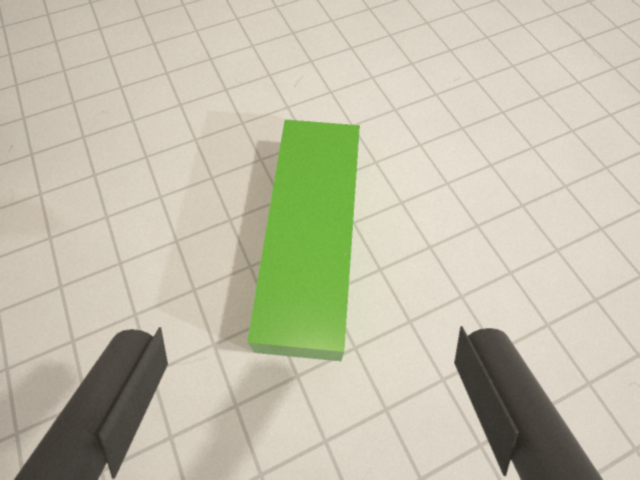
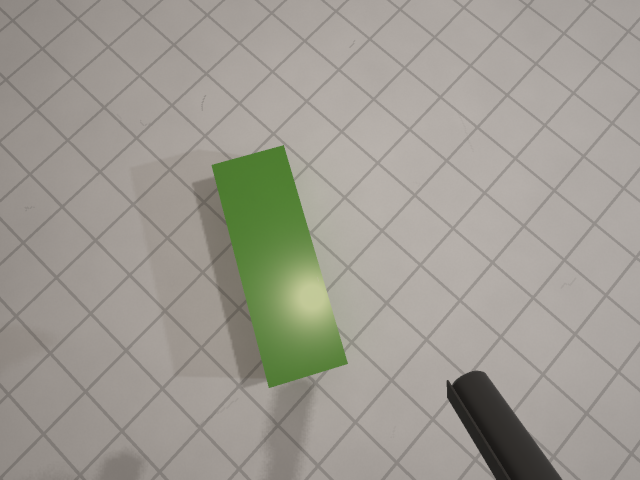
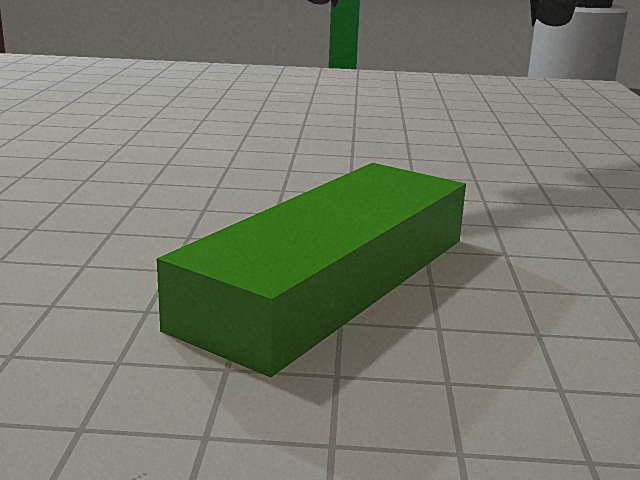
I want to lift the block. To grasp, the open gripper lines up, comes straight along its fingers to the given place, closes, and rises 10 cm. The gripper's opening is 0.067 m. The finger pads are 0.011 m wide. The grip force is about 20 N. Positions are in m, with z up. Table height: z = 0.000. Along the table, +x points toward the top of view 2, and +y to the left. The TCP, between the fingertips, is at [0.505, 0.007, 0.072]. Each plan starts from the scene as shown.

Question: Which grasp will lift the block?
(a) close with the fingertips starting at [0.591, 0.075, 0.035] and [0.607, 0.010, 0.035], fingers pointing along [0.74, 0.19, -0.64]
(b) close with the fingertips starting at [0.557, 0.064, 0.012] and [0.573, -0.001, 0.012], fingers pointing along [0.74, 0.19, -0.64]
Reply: (b)

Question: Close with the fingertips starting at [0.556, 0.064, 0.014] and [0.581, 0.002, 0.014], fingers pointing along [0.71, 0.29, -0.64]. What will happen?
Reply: It's held firmly, and lifts cleanly.

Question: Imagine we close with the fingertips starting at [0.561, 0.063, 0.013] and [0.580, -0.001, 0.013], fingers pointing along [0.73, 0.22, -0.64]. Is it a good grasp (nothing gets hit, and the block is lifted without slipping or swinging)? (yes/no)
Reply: yes

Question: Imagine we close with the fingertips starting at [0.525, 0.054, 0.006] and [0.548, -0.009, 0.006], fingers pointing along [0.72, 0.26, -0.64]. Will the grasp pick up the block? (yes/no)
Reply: yes

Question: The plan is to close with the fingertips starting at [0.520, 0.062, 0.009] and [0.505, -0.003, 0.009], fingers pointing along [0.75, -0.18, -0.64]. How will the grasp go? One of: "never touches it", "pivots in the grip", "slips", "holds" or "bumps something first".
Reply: slips

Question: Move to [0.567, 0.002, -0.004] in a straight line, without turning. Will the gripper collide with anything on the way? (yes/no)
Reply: yes

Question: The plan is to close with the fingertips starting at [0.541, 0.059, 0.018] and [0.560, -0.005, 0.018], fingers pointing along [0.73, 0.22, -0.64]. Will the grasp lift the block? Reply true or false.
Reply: true

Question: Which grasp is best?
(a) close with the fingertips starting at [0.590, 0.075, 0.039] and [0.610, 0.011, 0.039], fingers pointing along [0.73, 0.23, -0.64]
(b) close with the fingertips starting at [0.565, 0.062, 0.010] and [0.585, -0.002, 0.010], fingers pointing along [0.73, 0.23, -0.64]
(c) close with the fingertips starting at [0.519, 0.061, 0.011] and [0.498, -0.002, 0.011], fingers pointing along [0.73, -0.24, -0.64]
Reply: (b)
